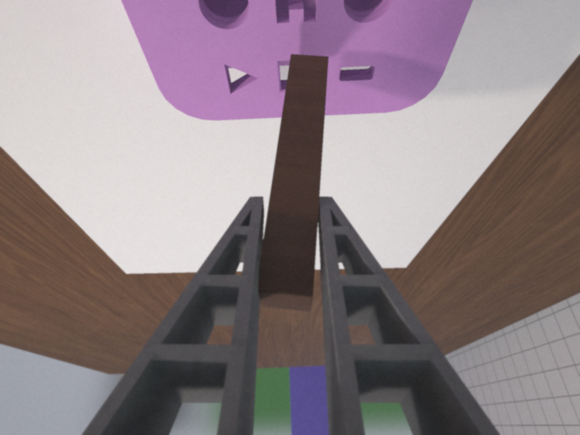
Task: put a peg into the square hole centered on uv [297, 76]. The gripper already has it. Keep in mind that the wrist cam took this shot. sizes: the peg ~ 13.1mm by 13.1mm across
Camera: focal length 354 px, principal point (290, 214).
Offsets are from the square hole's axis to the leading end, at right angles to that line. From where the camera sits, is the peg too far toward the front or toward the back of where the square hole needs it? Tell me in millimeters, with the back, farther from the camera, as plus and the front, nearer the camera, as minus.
-10.2 mm
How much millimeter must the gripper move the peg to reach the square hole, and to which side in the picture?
4.6 mm to the left
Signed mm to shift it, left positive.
4.6 mm
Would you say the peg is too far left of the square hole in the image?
No
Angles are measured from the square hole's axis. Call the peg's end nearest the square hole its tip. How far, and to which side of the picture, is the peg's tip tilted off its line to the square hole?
7.5° to the right
